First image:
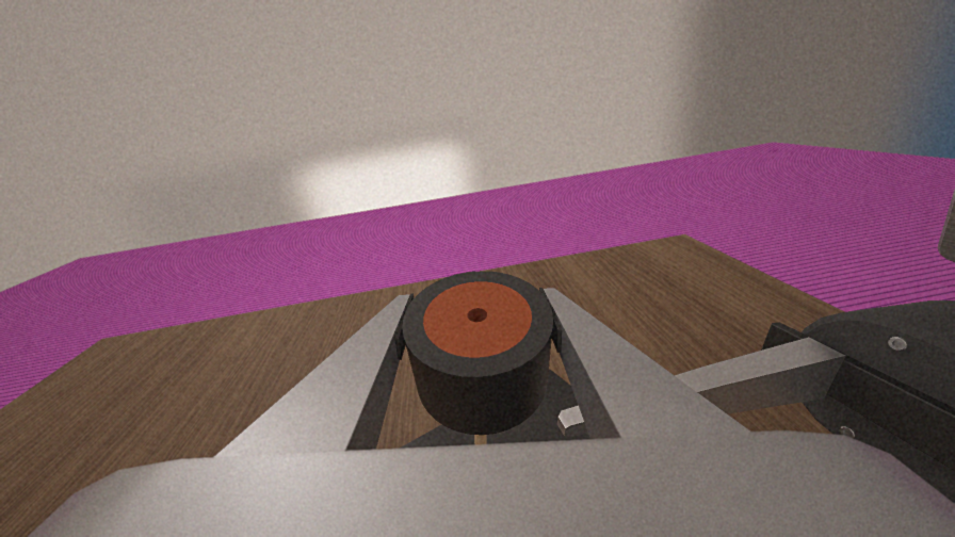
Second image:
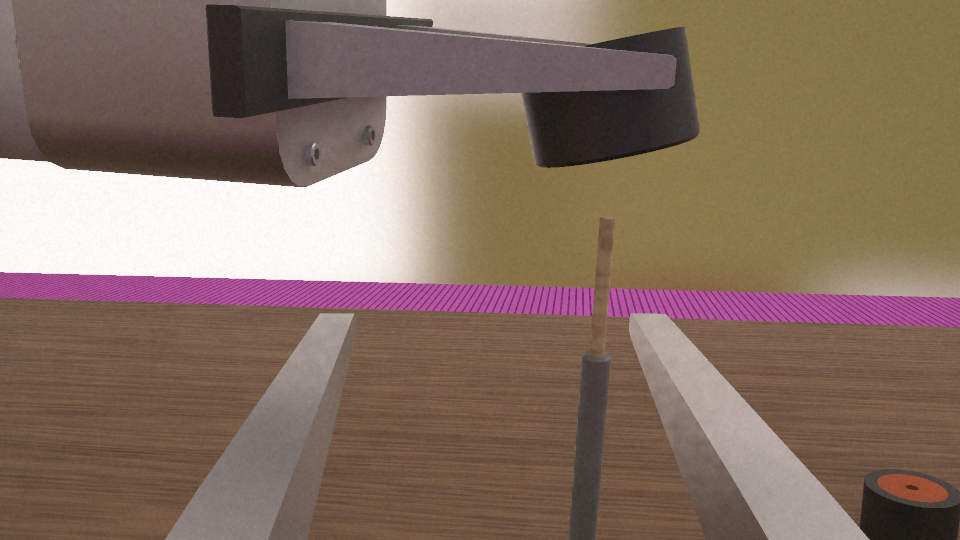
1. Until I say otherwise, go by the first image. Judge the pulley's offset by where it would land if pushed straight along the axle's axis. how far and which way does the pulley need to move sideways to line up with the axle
1.2 mm left

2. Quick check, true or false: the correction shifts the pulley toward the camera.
True

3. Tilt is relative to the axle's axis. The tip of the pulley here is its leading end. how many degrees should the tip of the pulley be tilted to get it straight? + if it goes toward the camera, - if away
+14°
